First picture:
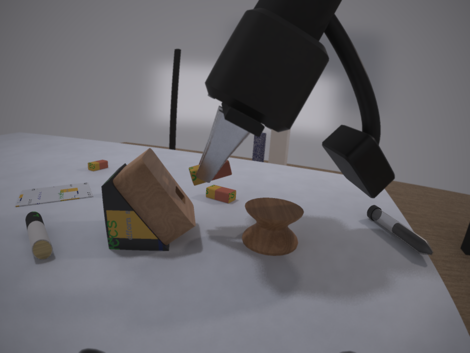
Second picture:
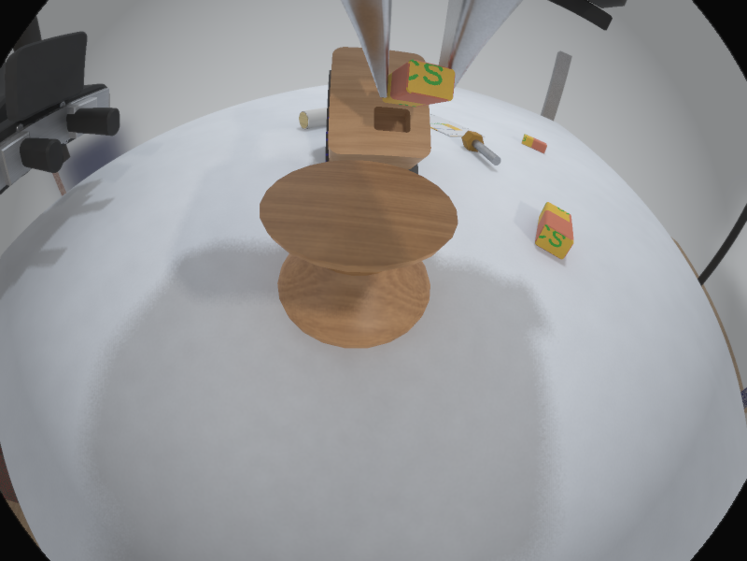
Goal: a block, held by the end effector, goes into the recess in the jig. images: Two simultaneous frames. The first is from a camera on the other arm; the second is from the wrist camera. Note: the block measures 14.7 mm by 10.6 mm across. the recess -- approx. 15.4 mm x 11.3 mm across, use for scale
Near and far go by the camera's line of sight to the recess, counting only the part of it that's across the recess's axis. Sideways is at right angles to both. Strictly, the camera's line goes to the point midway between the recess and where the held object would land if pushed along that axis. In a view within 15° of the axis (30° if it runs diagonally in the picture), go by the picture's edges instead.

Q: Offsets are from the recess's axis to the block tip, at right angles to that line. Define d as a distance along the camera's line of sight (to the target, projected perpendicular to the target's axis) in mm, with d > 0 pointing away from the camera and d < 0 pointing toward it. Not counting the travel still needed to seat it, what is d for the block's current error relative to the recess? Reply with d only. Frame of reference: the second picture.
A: 5.9
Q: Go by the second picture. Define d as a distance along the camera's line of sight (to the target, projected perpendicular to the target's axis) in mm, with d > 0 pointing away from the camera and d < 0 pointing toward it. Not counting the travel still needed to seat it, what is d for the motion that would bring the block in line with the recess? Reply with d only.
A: -5.9
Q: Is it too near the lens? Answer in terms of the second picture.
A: No
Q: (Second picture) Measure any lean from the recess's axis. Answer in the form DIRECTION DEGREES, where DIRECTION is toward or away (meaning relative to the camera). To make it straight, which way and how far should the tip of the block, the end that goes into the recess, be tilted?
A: toward 17
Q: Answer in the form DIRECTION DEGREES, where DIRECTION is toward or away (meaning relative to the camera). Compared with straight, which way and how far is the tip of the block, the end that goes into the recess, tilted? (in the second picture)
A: away 17
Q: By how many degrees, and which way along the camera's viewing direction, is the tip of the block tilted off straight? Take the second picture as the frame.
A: 17° away from the camera
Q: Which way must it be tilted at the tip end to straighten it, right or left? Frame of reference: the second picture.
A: right
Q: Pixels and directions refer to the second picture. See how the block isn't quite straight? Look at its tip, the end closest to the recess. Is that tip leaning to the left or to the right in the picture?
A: Left
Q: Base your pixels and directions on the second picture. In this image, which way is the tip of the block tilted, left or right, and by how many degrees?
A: Left, 13 degrees
